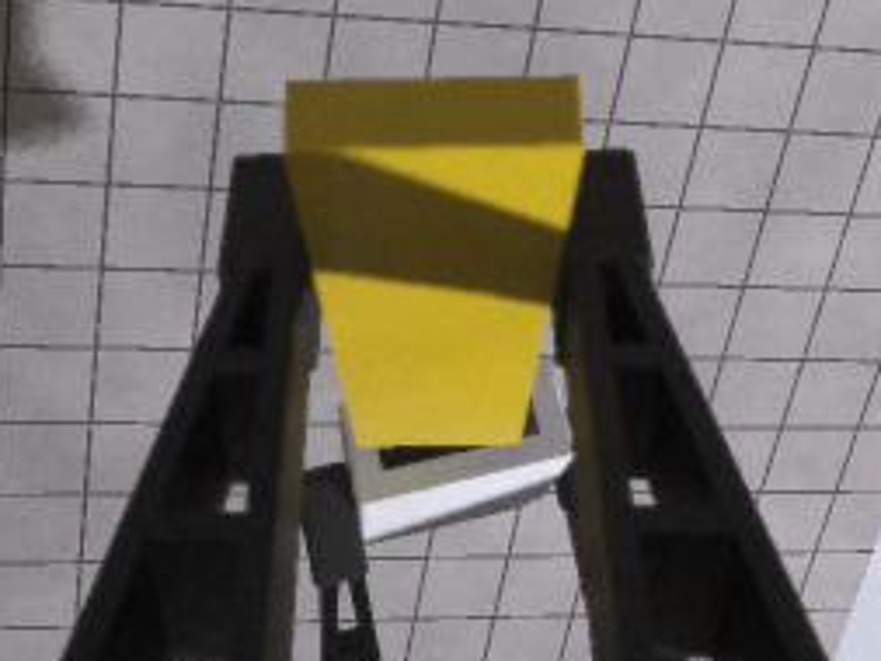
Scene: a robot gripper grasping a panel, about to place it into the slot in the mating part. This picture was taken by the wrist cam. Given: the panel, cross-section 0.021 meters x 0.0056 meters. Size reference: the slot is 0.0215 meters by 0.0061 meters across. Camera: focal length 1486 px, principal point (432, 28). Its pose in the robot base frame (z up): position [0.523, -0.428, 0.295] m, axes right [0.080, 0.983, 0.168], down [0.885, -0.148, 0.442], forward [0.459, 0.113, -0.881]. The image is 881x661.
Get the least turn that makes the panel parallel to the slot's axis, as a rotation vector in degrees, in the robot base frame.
[-1, 2, -2]

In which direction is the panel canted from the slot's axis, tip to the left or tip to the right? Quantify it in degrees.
right, 2.7 degrees

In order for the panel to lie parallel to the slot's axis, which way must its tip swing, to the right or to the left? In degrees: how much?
left, 2.7 degrees

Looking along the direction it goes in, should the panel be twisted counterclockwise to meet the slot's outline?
Yes.

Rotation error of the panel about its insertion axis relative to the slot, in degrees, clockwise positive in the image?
+12.6

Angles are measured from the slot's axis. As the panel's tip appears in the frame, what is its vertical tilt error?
Tip tilted down

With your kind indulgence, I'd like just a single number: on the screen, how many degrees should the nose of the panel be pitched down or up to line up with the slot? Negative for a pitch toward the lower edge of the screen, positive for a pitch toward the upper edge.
+1.9°

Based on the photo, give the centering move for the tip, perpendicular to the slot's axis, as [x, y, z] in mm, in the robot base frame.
[0.3, 2.6, 0.4]

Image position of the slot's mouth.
(456, 429)

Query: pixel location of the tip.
(438, 423)

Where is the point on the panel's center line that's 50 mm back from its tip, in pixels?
(436, 314)

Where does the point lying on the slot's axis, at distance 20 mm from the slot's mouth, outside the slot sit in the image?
(465, 398)

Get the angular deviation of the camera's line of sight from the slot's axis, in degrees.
10.7 degrees

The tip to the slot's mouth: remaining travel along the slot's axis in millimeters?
Hard to tell when looking along the axis: roughly 0 to 10 mm. A side view would settle it.

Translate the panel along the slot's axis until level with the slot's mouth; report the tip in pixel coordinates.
(436, 428)

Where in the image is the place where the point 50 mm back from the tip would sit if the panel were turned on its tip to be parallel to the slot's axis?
(459, 330)

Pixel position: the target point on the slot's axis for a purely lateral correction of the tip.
(458, 424)
